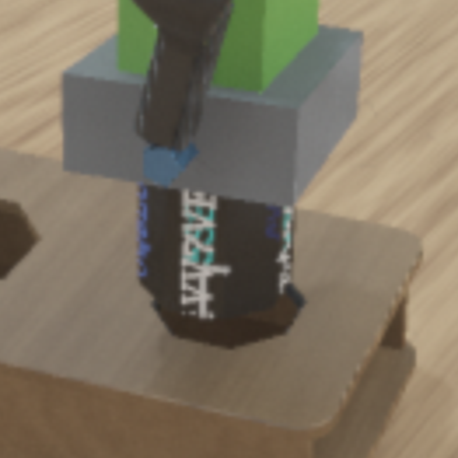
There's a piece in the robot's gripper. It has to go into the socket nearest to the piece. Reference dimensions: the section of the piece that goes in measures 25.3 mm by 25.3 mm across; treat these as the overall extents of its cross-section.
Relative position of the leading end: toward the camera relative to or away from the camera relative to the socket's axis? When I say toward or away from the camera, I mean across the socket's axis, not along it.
toward
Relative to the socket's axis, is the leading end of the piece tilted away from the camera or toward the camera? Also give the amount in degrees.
toward, 9°
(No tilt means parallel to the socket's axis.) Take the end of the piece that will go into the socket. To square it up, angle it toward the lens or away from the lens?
Away from the lens
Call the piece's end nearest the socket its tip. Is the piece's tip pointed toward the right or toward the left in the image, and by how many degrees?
Toward the left, 3°
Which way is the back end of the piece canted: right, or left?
It's canted right.
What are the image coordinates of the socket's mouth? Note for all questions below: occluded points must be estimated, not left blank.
(229, 302)
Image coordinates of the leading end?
(215, 286)
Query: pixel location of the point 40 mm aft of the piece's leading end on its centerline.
(222, 71)
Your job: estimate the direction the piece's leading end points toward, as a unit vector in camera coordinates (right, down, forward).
[-0.10, 0.88, 0.46]
